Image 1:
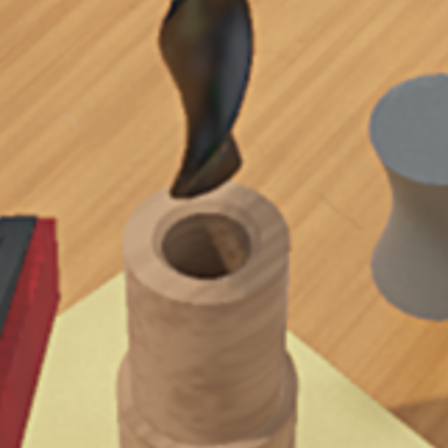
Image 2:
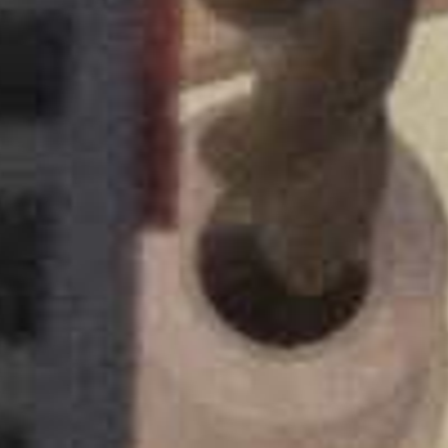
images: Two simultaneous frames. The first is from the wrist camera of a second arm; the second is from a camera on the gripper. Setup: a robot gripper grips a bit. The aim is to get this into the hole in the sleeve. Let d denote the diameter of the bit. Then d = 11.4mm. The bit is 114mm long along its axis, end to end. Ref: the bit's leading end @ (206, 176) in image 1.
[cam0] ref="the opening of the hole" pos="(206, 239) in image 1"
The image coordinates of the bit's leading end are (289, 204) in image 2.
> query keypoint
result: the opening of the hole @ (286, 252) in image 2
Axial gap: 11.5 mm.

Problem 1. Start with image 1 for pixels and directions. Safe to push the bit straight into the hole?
Yes. It's lined up and straight, so push it straight in.
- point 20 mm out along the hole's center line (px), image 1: (206, 127)
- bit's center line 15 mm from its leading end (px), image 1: (205, 88)
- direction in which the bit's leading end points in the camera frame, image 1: [-0.03, 0.72, 0.69]
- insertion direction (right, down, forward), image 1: [-0.03, 0.72, 0.69]
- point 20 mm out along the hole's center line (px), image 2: (292, 165)
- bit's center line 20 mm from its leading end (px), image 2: (297, 108)
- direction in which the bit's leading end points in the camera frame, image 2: [0.01, 0.49, 0.87]
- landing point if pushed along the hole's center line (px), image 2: (286, 252)
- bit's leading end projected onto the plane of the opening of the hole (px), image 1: (206, 239)
